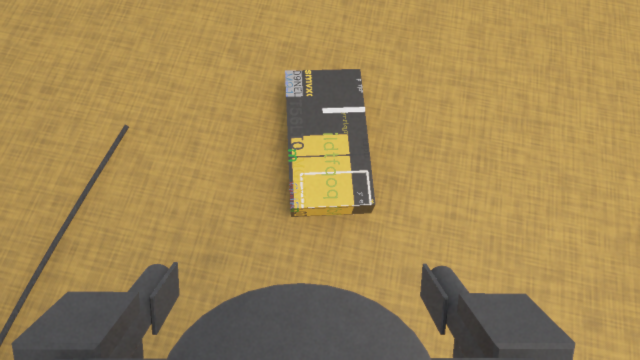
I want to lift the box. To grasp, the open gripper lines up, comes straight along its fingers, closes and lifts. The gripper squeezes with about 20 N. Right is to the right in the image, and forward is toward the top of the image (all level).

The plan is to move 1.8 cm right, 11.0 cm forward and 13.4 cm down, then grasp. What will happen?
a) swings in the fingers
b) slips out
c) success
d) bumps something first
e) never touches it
c
